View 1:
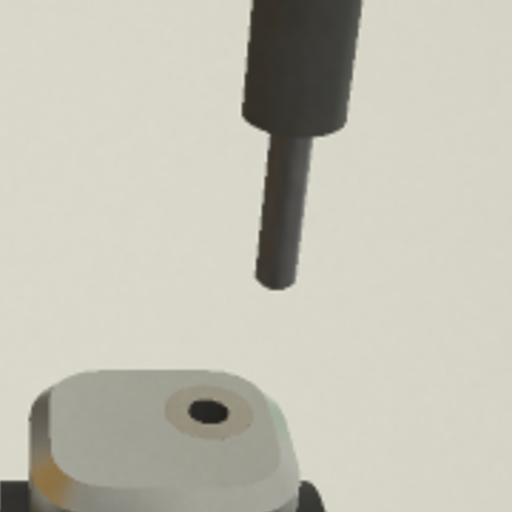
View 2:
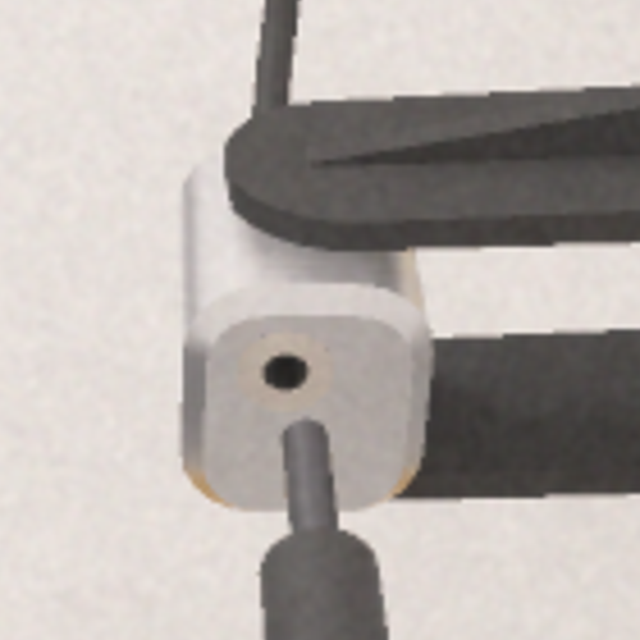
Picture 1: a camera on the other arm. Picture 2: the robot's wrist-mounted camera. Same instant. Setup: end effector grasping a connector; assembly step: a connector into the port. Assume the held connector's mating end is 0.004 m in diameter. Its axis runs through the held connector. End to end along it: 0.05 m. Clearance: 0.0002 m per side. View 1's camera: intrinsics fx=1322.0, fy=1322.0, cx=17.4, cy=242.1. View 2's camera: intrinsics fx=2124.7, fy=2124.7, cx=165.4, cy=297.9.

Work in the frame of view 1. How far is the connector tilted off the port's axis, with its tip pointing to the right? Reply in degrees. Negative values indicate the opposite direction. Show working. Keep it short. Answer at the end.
Tip at [274, 282]
20 mm back along its center line: [296, 95]
If it were straight, that would be at [296, 95]
The difference has a component of 0.0 px to the left
At about 11.22 px/mm, that's 0.0 / 11.22 = 0.0 mm
Its back end leans asin(0.0 / 20) = 0° that way
So: 0
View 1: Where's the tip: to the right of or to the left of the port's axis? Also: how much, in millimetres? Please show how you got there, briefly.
Tip at [274, 282], port at [208, 412]
Gap along the axis ≈ 16.2 mm
Pushed straight in, it lands at [259, 414]
Its miss has a component of 51.2 px to the right
Scale that way ≈ 9.7 px/mm
Offset = 51.2 / 9.7 = 5.3 mm
So: 5.3 mm right
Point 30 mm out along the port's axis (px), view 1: [231, 154]
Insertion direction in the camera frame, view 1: [0.00, 0.87, 0.50]
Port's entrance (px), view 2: [285, 372]
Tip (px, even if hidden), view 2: [304, 433]
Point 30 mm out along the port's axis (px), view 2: [306, 587]
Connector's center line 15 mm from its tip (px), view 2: [316, 547]
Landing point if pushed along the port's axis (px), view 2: [293, 326]
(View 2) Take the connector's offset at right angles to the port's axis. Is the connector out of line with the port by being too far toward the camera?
Yes
